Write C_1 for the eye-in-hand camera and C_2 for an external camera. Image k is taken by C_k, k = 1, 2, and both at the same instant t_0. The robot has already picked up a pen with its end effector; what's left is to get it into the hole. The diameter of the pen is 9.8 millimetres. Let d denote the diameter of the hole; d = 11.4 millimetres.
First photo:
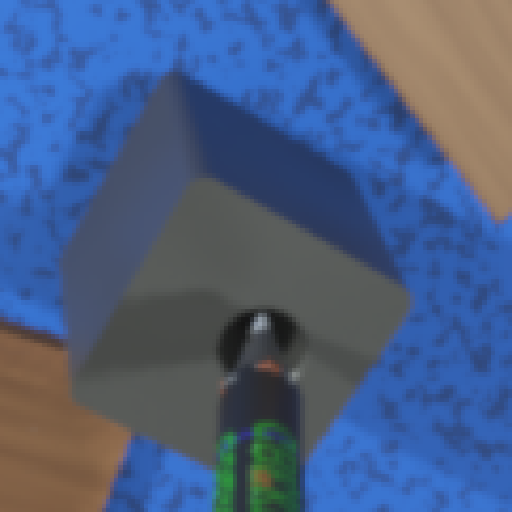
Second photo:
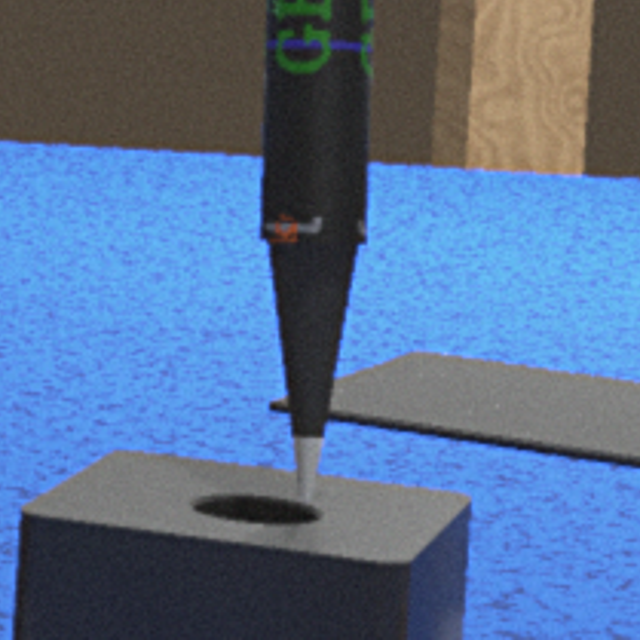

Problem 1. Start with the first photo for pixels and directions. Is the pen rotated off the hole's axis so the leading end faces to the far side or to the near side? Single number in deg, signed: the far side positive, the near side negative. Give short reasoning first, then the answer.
Leading end at x=262, y=319
30 mm back along its center line: x=260, y=426
If it were straight, that would be at x=295, y=427
The difference has a component of 10.7 px to the near side
At about 7.67 px/mm, that's 10.7 / 7.67 = 1.4 mm
Its rear end leans asin(1.4 / 30) = 3° that way, so its leading end points to the far side
Answer: 3

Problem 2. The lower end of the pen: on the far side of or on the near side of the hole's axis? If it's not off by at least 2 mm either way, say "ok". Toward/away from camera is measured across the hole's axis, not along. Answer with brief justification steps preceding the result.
The first photo: leading end at x=262, y=319, hole at x=262, y=350
The second photo: leading end at x=305, y=502, hole at x=256, y=509
Let g be the gap along the axis, d the offset away from the first photo's camera, and s the offset to the right in the first photo
s ≈ 1.1 mm
In the first photo it looks -3.8 mm out along the axis: 0.44 g + 0.9 d - 0.01 s = -3.8
In the second photo it looks 1.0 mm out along the axis: 0.98 g - 0.11 d - 0.17 s = 1.0
Solving: g = 0.7 mm, d = -4.6 mm
Answer: Near side

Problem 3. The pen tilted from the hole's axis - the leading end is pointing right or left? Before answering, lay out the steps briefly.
Leading end at x=262, y=319
30 mm back along its center line: x=260, y=426
If it were straight, that would be at x=295, y=427
The difference has a component of 33.2 px left
At about 8.66 px/mm, that's 33.2 / 8.66 = 3.8 mm
Its rear end leans asin(3.8 / 30) = 7° that way, so its leading end points right
Answer: Right

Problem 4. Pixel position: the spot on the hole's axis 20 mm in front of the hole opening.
x=283, y=421

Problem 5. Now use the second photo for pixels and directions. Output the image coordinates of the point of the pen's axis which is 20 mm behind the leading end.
x=312, y=278

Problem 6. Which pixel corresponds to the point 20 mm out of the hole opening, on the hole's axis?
x=270, y=287

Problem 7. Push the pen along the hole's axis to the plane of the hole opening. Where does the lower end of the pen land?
x=305, y=509

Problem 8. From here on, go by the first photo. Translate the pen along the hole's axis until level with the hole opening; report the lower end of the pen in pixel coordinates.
x=261, y=317
